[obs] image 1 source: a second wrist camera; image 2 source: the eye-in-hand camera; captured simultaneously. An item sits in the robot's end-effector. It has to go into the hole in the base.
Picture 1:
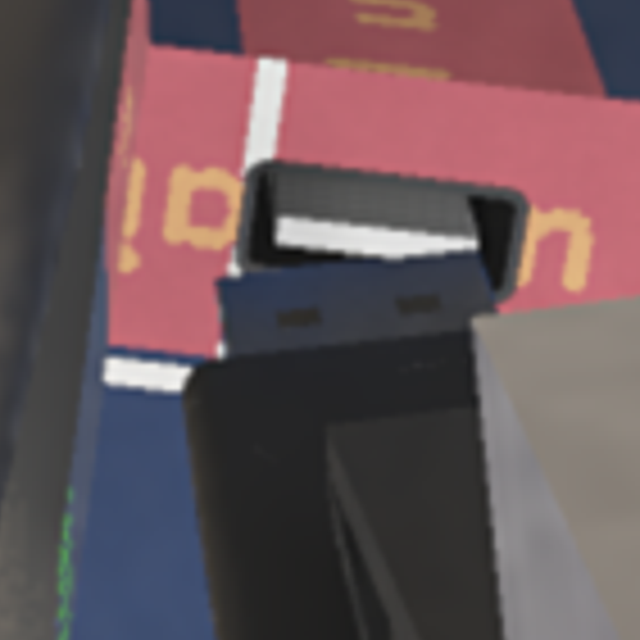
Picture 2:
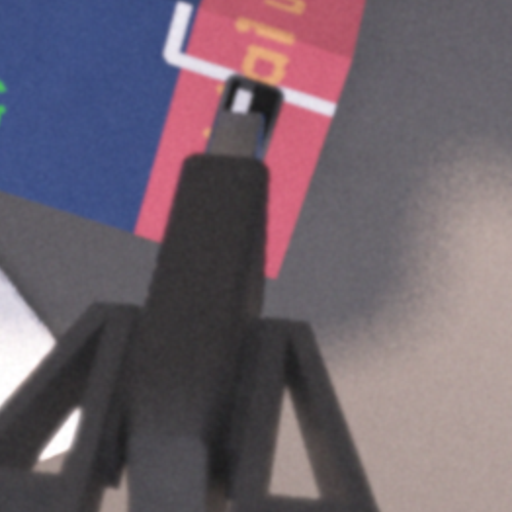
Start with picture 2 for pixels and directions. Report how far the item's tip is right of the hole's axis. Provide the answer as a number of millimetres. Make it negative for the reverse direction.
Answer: 0.7
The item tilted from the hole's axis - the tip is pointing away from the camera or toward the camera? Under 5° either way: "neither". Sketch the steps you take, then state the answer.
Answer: Tip at x=238, y=164
30 mm back along its center line: x=200, y=343
If it were straight, that would be at x=185, y=330
The difference has a component of 8.7 px away from the camera
At about 9.81 px/mm, that's 8.7 / 9.81 = 0.9 mm
Its tail end leans asin(0.9 / 30) = 2° that way, so its tip points toward the camera
So: neither
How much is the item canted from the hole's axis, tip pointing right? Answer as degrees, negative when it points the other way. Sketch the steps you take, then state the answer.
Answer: Tip at x=238, y=164
30 mm back along its center line: x=200, y=343
If it were straight, that would be at x=185, y=330
The difference has a component of 17.6 px right
At about 11.93 px/mm, that's 17.6 / 11.93 = 1.5 mm
Its tail end leans asin(1.5 / 30) = 3° that way, so its tip points left
So: -3
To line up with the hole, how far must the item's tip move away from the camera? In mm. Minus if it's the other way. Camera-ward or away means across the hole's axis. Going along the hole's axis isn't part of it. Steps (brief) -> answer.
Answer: Picture 2: tip at x=238, y=164, hole at x=239, y=137
Picture 1: tip at x=349, y=305, hole at x=380, y=232
Let g be the gap along the axis, d the offset away from picture 2's camera, and s the offset to the right in picture 2
s ≈ 0.7 mm
In picture 2 it looks 2.5 mm out along the axis: 0.47 g + 0.88 d = 2.5
In picture 1 it looks -2.0 mm across the axis (right is positive): 0.95 d + 0.32 s = -2.0
Solving: g = 9.7 mm, d = -2.3 mm
So: 2.3
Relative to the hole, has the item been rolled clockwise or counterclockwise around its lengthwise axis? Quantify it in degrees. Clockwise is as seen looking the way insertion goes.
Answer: counterclockwise, 14°
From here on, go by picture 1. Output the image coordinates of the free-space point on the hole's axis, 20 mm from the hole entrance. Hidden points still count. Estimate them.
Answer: x=420, y=433
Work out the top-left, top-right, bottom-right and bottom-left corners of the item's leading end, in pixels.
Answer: x=212, y=274, x=476, y=244, x=485, y=335, x=223, y=364
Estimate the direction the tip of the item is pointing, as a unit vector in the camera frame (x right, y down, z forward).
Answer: [0.05, -0.23, 0.97]
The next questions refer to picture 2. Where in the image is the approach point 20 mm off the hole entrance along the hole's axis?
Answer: x=208, y=233
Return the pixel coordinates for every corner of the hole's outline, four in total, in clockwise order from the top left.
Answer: x=232, y=77, x=280, y=93, x=246, y=196, x=200, y=181
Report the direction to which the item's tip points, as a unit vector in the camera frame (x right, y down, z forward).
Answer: [0.07, -0.59, 0.81]
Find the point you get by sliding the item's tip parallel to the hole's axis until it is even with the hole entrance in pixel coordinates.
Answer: x=252, y=120
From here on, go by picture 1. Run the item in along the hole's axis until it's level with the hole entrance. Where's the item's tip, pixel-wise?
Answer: x=333, y=212
